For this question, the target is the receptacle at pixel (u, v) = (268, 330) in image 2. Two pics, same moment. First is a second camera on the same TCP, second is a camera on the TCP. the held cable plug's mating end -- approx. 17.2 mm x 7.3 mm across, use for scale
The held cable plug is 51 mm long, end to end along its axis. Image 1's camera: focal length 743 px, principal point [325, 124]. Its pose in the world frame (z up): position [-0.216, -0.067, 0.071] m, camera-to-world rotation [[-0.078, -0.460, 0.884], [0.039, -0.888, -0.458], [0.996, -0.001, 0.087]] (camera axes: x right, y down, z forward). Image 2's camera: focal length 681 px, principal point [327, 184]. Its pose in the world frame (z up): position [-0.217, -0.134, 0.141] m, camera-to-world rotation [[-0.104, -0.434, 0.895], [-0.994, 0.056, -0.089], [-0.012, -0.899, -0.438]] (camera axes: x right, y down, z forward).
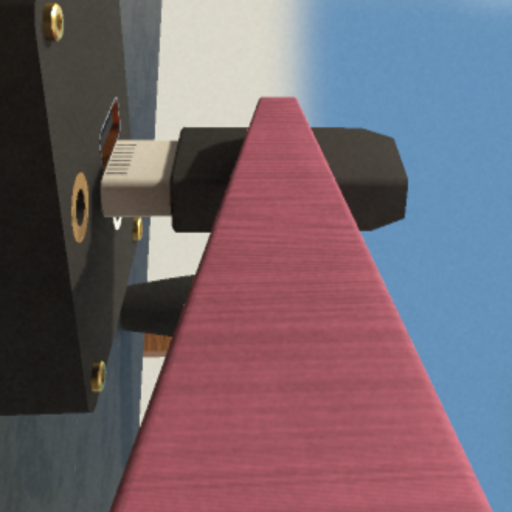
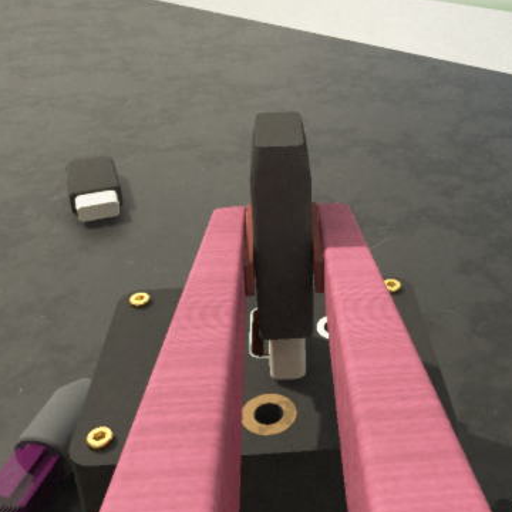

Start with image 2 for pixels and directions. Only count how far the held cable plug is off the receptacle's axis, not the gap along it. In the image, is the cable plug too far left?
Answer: No
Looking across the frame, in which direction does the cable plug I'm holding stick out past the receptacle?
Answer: To the right.
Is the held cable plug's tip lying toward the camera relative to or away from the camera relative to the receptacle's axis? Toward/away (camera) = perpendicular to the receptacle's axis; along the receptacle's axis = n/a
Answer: toward
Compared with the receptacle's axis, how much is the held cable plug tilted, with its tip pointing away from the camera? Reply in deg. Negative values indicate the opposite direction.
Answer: 0
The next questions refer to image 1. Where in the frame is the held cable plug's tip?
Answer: [110, 177]
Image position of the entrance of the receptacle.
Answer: [110, 133]
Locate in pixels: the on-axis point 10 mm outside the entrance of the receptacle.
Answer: [165, 132]
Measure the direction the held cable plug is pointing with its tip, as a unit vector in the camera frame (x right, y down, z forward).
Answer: [-1.00, -0.01, -0.09]
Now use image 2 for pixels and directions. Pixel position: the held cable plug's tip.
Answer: [287, 352]
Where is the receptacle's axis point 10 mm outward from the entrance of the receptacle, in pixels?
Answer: [266, 294]
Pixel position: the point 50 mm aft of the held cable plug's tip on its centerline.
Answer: [278, 134]
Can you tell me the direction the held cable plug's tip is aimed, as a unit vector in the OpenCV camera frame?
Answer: [0.01, 0.90, 0.44]
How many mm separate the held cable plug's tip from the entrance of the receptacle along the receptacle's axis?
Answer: 1.2 mm
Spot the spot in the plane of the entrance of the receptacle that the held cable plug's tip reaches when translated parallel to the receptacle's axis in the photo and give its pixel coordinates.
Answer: [287, 356]
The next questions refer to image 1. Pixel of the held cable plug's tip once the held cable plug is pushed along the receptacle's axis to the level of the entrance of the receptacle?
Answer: [103, 177]
